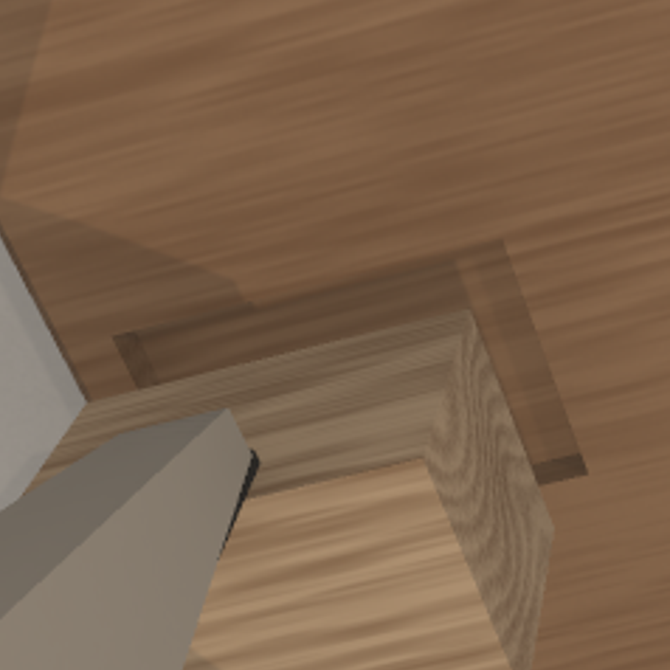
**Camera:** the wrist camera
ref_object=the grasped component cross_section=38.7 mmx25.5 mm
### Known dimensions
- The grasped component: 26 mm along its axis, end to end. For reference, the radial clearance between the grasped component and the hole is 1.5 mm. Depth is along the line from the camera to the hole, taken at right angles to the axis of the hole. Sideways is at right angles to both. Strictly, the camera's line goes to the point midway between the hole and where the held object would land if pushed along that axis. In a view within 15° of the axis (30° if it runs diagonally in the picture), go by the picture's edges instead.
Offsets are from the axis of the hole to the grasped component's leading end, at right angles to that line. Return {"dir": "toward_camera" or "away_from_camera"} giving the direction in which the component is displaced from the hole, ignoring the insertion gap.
{"dir": "away_from_camera"}
